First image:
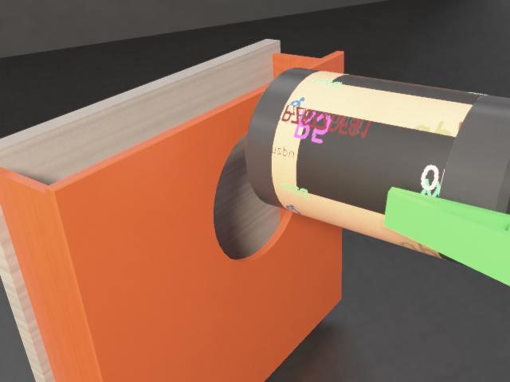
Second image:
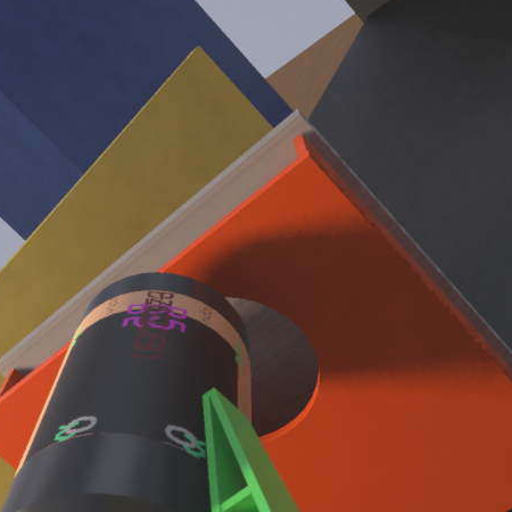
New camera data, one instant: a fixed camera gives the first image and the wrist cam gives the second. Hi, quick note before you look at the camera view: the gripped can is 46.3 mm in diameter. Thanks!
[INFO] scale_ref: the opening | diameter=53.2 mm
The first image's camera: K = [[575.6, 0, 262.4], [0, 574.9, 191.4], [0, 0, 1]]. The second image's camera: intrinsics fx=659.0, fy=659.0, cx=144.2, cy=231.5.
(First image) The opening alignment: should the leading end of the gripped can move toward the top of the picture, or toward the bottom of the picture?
Down
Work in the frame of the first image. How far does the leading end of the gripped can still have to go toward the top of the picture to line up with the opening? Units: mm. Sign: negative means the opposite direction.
-20.8
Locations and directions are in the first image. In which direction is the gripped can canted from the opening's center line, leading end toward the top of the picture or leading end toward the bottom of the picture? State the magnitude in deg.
0 degrees
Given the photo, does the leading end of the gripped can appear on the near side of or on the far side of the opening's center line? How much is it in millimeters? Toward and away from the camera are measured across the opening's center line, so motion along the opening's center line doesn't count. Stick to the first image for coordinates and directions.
Near side, 13.0 mm
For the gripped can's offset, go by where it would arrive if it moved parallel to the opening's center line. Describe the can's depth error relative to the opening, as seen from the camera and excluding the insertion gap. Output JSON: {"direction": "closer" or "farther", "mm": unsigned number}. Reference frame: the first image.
{"direction": "closer", "mm": 13.0}
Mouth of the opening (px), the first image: (261, 192)
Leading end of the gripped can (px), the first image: (284, 136)
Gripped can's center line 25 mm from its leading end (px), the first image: (350, 152)
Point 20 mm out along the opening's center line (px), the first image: (307, 206)
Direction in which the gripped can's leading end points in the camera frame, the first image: [-0.80, -0.24, 0.55]
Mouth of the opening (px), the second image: (226, 376)
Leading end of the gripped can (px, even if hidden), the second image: (163, 344)
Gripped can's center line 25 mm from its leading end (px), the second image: (151, 404)
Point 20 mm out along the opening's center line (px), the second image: (224, 422)
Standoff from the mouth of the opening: 11.6 mm
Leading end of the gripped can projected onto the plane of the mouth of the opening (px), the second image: (167, 322)
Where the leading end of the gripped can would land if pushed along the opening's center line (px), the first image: (256, 130)
